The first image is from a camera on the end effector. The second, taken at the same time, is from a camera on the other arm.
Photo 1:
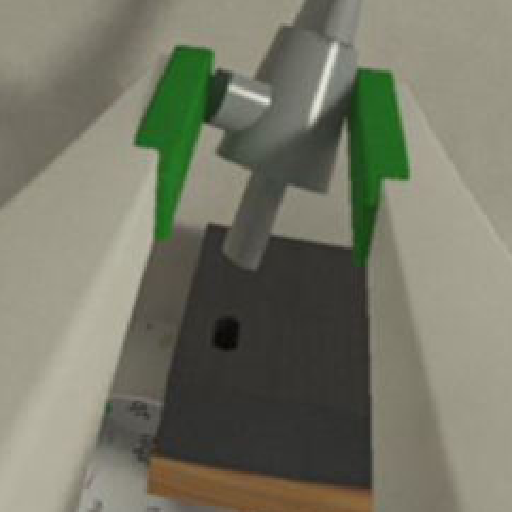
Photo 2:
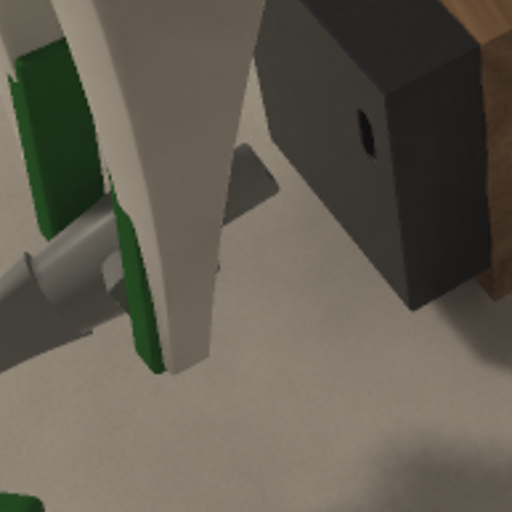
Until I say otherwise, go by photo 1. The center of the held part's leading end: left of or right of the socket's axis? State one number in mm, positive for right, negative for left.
-0.2

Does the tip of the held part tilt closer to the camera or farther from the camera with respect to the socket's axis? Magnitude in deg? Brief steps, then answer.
If it were straight, the held part would be seen about 61° from end-on
It's seen about 80° from end-on
Its rear end leans 80 - 61 = 19° farther from the camera, so its tip points closer to the camera
Answer: closer, 19°

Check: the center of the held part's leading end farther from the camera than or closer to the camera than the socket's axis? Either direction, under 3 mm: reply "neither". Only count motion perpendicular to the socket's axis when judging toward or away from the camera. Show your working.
Photo 1: tip at (239, 259), socket at (226, 332)
Photo 2: tip at (263, 166), socket at (366, 134)
Let g be the gap along the axis, d the offset away from photo 1's camera, and s the offset to the right in photo 1
s ≈ -0.2 mm
In photo 1 it looks 11.3 mm out along the axis: 0.82 g + 0.57 d = 11.3
In photo 2 it looks -3.0 mm across the axis (down is positive): 0.6 d - 0.8 s = -3.0
Solving: g = 17.4 mm, d = -5.3 mm
Answer: closer

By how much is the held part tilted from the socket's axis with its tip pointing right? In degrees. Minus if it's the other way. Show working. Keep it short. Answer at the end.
Tip at (239, 259)
30 mm back along its center line: (307, 74)
If it were straight, that would be at (274, 73)
The difference has a component of 33.4 px right
At about 6.89 px/mm, that's 33.4 / 6.89 = 4.8 mm
Its rear end leans asin(4.8 / 30) = 9° that way, so its tip points left
Answer: -9

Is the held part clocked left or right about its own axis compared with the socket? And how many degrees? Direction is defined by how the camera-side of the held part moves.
right, 17°

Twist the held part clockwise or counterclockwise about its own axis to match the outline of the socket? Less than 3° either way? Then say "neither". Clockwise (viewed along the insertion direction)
clockwise

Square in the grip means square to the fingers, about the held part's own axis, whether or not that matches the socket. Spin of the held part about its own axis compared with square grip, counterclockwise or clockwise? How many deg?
counterclockwise, 20°
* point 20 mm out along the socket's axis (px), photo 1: (246, 229)
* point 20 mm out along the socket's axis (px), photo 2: (251, 196)
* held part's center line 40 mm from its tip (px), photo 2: (34, 309)
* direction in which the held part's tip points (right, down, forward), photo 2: [0.85, -0.52, -0.08]
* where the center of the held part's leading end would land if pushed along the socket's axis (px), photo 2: (364, 112)
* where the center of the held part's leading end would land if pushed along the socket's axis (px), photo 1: (221, 349)
